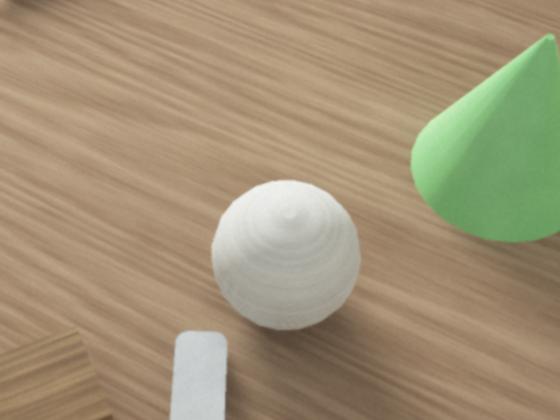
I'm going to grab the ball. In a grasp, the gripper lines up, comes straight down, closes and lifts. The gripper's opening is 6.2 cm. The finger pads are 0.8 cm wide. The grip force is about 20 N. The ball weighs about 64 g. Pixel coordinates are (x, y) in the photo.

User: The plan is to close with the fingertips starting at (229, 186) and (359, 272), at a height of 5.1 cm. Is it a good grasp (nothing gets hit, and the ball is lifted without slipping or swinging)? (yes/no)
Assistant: no
